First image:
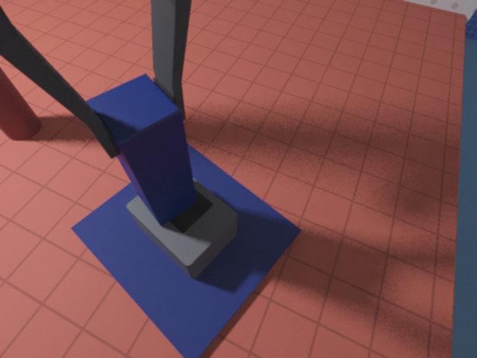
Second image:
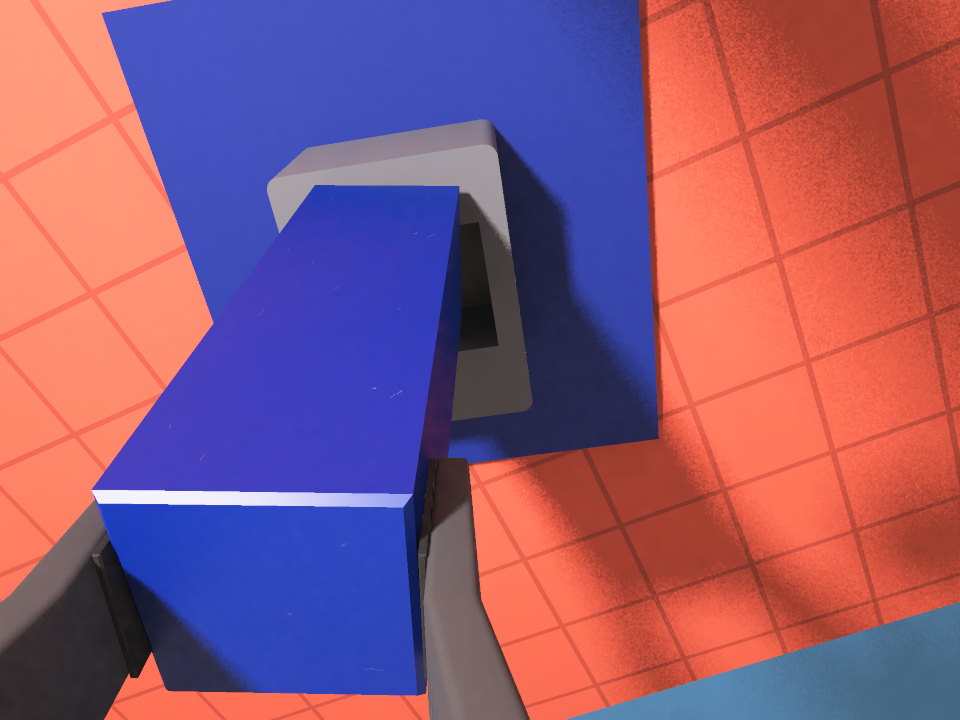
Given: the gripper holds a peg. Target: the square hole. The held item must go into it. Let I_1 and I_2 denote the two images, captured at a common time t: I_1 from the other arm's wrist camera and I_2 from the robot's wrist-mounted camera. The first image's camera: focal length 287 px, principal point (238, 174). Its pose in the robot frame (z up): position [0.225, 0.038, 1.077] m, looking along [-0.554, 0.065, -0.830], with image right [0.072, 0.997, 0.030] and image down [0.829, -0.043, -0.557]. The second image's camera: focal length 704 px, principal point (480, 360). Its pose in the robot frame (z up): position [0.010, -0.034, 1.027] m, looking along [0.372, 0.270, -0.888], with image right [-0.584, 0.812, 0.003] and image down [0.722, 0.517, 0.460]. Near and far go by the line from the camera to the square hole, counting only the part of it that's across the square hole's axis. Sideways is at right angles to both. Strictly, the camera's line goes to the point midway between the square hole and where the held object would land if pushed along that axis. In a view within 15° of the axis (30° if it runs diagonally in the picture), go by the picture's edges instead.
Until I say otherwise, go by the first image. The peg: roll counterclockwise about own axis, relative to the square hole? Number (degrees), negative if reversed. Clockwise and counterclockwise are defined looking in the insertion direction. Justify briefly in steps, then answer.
Across its tip, its midline runs from (150, 210) to (184, 188)
Matched to the square hole, that would run from (152, 212) to (182, 186)
So it's rolled about 9° clockwise
=> -9
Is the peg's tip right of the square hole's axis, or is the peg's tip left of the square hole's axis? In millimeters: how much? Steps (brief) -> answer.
Tip at (167, 199), square hole at (184, 205)
Gap along the axis ≈ 1.8 mm
Pushed straight in, it lands at (168, 200)
Its miss has a component of 13.5 px left
Scale that way ≈ 1.03 px/mm
Offset = 13.5 / 1.03 = 13.1 mm
=> Left, 13.1 mm
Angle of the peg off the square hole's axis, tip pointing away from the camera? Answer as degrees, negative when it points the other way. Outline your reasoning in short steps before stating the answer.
Tip at (167, 199)
50 mm back along its center line: (158, 174)
If it were straight, that would be at (157, 170)
The difference has a component of 3.2 px toward the camera
At about 0.95 px/mm, that's 3.2 / 0.95 = 3.4 mm
Its back end leans asin(3.4 / 50) = 4° that way, so its tip points away from the camera
=> 4
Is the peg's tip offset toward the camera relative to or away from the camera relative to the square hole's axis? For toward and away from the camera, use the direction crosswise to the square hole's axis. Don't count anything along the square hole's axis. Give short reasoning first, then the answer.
The first image: tip at (167, 199), square hole at (184, 205)
The second image: tip at (392, 251), square hole at (423, 296)
Let g be the gap along the axis, d the offset away from the first image's camera, and s the offset to the right in the first image
s ≈ -13.1 mm
In the first image it looks 10.7 mm out along the axis: 0.48 g + 0.87 d + 0.04 s = 10.7
In the second image it looks -11.5 mm out along the axis: 0.38 g - 0.92 d + 0.11 s = -11.5
Solving: g = 2.0 mm, d = 11.8 mm
=> Away
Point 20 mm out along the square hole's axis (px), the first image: (181, 195)
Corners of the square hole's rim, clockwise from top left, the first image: (153, 207), (185, 180), (214, 204), (182, 234)
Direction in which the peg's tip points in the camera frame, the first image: [-0.05, 0.50, 0.86]
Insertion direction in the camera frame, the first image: [-0.03, 0.56, 0.83]
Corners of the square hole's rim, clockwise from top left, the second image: (342, 242), (478, 222), (498, 345), (373, 363)
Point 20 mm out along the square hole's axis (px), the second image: (418, 322)
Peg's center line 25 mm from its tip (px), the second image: (380, 286)
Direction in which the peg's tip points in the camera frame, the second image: [0.02, -0.51, 0.86]
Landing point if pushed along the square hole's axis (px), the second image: (392, 249)
